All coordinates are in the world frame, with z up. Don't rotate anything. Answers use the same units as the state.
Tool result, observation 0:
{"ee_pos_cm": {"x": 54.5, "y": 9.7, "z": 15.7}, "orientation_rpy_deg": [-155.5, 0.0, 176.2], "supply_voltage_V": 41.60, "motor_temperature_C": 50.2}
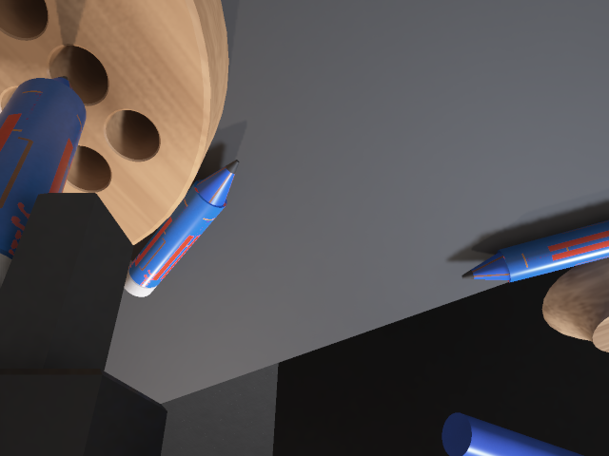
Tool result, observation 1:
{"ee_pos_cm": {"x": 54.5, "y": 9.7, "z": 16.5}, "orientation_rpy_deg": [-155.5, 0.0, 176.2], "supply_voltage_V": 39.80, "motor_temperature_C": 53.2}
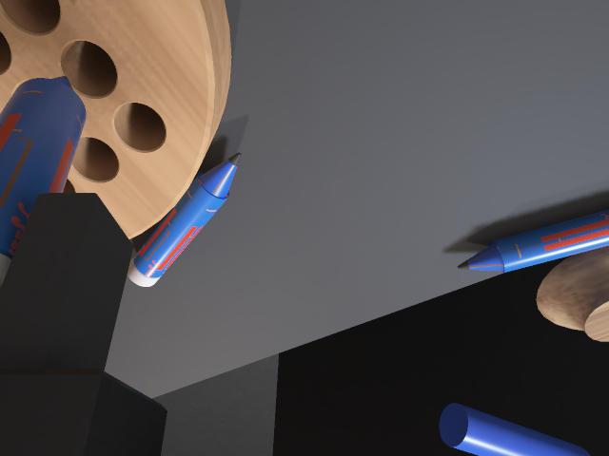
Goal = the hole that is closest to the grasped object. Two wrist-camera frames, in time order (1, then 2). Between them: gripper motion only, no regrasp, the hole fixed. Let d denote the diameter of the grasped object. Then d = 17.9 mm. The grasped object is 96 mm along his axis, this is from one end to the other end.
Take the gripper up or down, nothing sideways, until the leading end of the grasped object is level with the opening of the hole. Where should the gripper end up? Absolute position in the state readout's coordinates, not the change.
{"x": 54.5, "y": 9.7, "z": 15.4}
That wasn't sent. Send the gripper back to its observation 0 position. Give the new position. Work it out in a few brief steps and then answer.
Now at {"x": 54.5, "y": 9.7, "z": 16.5}
Move by {"x": 0.0, "y": 0.0, "z": -0.8}
x: 54.5 + 0.0 = 54.5
y: 9.7 + 0.0 = 9.7
z: 16.5 - 0.8 = 15.7
Answer: {"x": 54.5, "y": 9.7, "z": 15.7}
